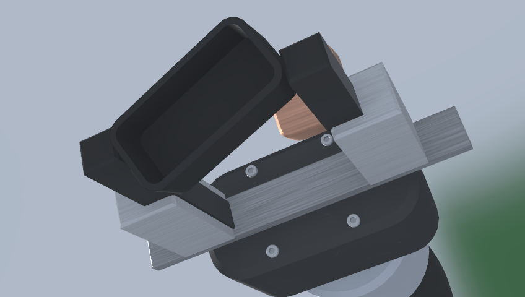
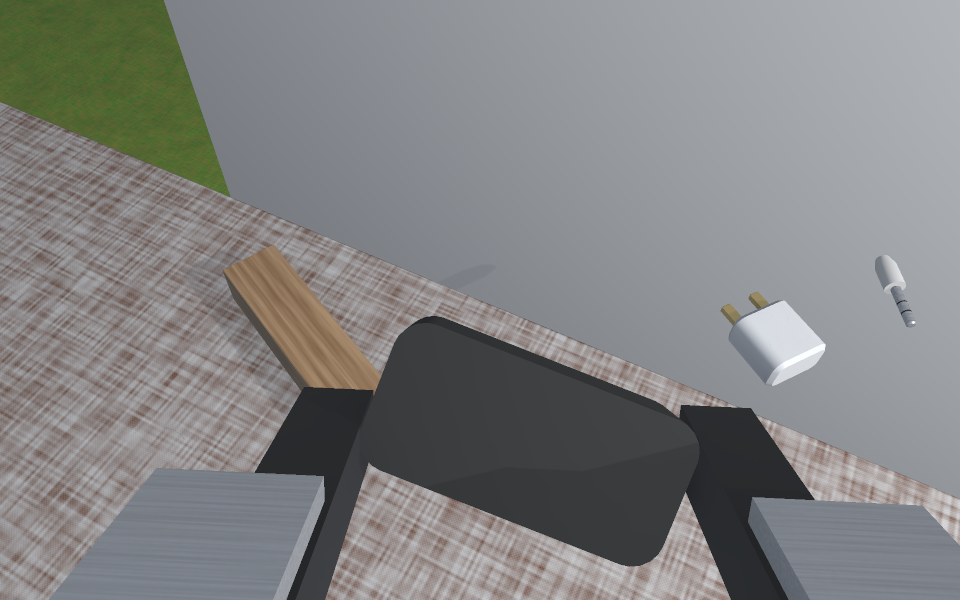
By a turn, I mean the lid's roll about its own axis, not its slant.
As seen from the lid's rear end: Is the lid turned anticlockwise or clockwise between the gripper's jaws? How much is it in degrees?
clockwise, 19°

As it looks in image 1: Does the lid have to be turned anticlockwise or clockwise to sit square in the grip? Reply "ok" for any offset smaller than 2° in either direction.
clockwise
